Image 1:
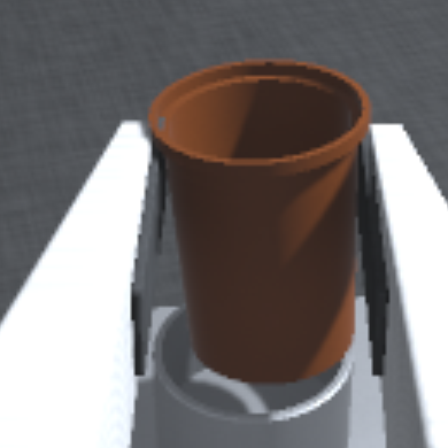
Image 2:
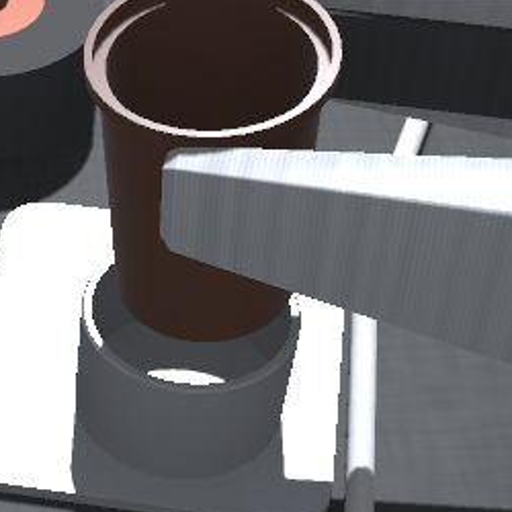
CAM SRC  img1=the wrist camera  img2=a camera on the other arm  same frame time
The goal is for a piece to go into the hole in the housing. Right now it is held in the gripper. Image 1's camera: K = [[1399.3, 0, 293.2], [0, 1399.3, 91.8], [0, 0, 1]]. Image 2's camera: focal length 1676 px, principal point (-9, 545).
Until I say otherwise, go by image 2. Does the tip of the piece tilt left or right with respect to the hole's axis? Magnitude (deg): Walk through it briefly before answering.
Tip at (205, 275)
30 mm back along its center line: (210, 101)
If it were straight, that would be at (233, 95)
The difference has a component of 22.0 px left
At about 8.27 px/mm, that's 22.0 / 8.27 = 2.7 mm
Its tail end leans asin(2.7 / 30) = 5° that way, so its tip points right
=> right, 5 deg

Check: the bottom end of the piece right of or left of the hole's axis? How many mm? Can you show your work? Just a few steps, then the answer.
Tip at (205, 275), hole at (191, 309)
Gap along the axis ≈ 4.0 mm
Pushed straight in, it lands at (202, 296)
Its miss has a component of 9.0 px right
Scale that way ≈ 7.32 px/mm
Offset = 9.0 / 7.32 = 1.2 mm
=> right, 1.2 mm

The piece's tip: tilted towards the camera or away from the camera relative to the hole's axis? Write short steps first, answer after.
Tip at (205, 275)
30 mm back along its center line: (210, 101)
If it were straight, that would be at (233, 95)
The difference has a component of 7.7 px towards the camera
At about 5.2 px/mm, that's 7.7 / 5.2 = 1.5 mm
Its tail end leans asin(1.5 / 30) = 3° that way, so its tip points away from the camera
=> away

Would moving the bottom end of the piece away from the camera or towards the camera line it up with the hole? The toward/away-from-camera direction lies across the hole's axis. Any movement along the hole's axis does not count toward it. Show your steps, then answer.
Image 2: tip at (205, 275), hole at (191, 309)
Image 1: tip at (272, 331), hole at (253, 347)
Let g be the gap along the axis, d the offset away from image 2's camera, and s the offset to the right in image 2
s ≈ 1.2 mm
In image 2 it looks 4.8 mm out along the axis: 0.71 g + 0.7 d = 4.8
In image 1 it looks 2.8 mm across the axis (right is positive): 1.0 d + 0.07 s = 2.8
Solving: g = 4.1 mm, d = 2.7 mm
=> towards
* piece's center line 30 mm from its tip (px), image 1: (262, 156)
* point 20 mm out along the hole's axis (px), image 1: (253, 242)
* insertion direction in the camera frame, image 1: [-0.02, 0.85, 0.53]
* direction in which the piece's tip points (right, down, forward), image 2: [0.09, 0.57, 0.81]
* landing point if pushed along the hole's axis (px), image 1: (271, 352)

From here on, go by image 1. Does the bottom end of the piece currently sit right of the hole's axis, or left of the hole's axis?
right
